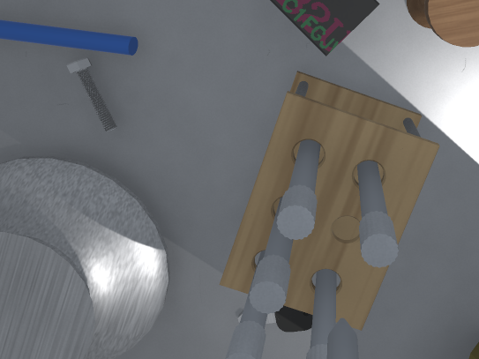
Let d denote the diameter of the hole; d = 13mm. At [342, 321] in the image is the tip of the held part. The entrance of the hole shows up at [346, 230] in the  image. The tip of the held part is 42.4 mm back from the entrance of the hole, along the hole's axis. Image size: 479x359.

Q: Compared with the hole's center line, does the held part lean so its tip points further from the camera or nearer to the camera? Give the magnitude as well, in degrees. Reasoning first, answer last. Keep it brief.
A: Tip at [342, 321]
10 mm back along its center line: [342, 344]
If it were straight, that would be at [342, 349]
The difference has a component of 4.5 px nearer to the camera
At about 2.87 px/mm, that's 4.5 / 2.87 = 1.6 mm
Its tail end leans asin(1.6 / 10) = 9° that way, so its tip points further from the camera
=> further, 9°
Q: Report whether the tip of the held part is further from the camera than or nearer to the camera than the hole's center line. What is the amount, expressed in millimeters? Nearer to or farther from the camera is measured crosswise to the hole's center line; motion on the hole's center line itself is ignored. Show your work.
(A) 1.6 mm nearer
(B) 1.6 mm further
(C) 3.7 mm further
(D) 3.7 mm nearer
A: Tip at [342, 321], hole at [346, 230]
Gap along the axis ≈ 42.4 mm
Pushed straight in, it lands at [342, 238]
Its miss has a component of 7.8 px further from the camera
Scale that way ≈ 2.11 px/mm
Offset = 7.8 / 2.11 = 3.7 mm
=> C
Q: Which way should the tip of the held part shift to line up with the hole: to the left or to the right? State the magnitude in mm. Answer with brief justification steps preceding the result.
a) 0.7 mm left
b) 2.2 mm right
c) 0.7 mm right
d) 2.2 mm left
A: Tip at [342, 321], hole at [346, 230]
Gap along the axis ≈ 42.4 mm
Pushed straight in, it lands at [342, 238]
Its miss has a component of 5.0 px to the left
Scale that way ≈ 2.31 px/mm
Offset = 5.0 / 2.31 = 2.2 mm
=> b
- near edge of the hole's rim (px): [346, 217]
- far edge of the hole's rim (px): [347, 244]
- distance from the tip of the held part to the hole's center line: 4.3 mm
